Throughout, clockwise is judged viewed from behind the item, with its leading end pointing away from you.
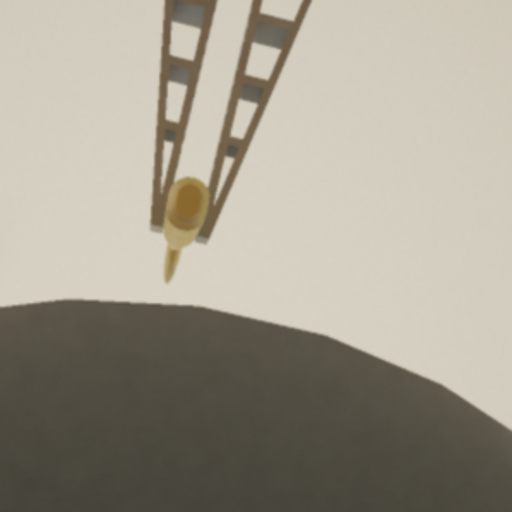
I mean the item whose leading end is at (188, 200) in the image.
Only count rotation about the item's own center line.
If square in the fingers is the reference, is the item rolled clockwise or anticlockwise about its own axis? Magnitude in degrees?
clockwise, 2 deg
